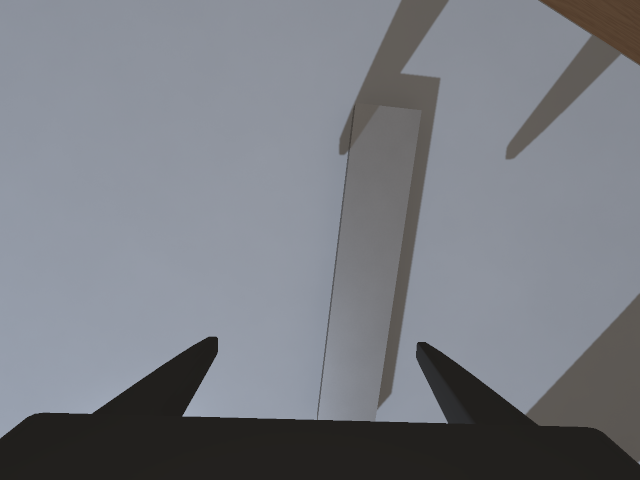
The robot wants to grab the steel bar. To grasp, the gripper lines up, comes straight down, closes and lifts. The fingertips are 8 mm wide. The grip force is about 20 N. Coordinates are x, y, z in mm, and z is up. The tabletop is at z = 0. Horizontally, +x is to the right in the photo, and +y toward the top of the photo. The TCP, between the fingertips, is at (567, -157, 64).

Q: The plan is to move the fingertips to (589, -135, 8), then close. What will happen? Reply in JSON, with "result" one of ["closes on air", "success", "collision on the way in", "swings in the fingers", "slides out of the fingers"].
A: {"result": "success"}
